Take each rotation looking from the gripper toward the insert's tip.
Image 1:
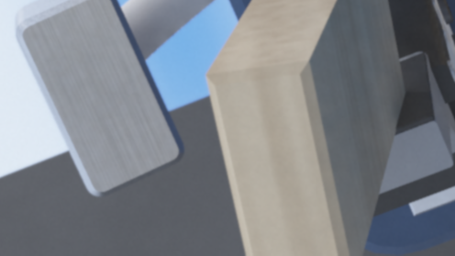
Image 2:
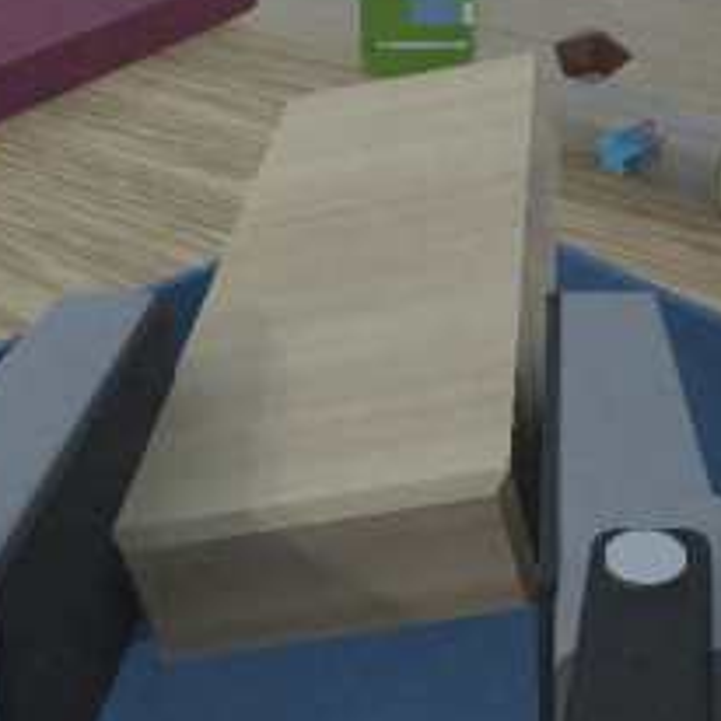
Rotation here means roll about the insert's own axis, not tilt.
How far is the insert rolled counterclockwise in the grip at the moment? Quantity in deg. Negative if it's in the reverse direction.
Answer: 12
